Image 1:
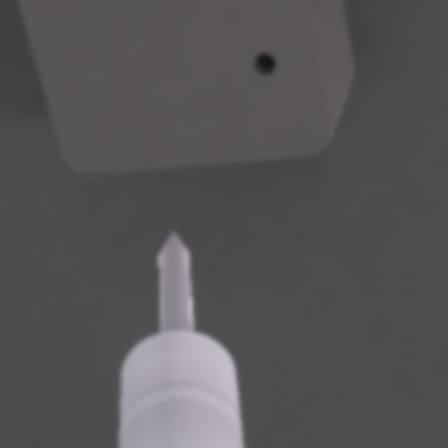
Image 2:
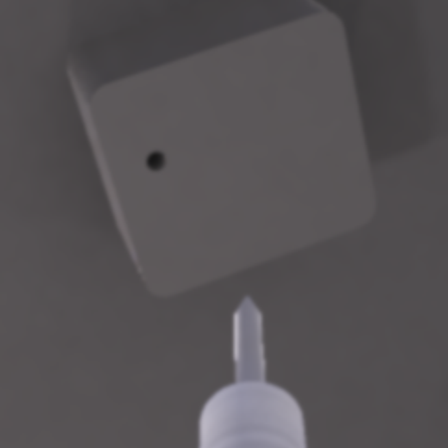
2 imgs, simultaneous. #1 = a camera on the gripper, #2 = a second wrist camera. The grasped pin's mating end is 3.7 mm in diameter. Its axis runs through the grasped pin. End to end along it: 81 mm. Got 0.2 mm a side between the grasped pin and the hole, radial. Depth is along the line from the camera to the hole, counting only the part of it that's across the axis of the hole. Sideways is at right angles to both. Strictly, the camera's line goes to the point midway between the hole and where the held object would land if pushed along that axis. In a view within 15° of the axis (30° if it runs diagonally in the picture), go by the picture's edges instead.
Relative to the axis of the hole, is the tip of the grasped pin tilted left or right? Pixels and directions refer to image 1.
left

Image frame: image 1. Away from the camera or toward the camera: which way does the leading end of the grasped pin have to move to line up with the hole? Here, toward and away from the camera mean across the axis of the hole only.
toward

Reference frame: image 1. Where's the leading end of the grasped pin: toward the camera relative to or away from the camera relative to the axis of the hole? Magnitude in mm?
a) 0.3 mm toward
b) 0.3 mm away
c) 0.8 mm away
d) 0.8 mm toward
c

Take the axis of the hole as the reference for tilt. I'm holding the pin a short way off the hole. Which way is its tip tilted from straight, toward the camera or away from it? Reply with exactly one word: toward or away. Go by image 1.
away

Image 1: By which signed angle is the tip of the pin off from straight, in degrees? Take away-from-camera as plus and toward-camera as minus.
+7°
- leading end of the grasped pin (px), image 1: (173, 234)
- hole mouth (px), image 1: (264, 64)
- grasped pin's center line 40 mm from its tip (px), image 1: (180, 438)
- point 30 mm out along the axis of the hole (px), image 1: (223, 142)
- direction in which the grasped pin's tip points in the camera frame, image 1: [0.02, -0.45, 0.89]
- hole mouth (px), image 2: (156, 161)
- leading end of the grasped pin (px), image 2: (247, 297)
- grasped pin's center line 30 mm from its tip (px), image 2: (251, 423)
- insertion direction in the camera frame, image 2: [-0.27, -0.43, 0.87]
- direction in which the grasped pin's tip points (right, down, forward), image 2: [0.02, -0.45, 0.89]
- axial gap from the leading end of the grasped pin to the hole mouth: 56.1 mm
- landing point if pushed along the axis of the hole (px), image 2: (158, 157)
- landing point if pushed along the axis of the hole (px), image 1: (261, 67)
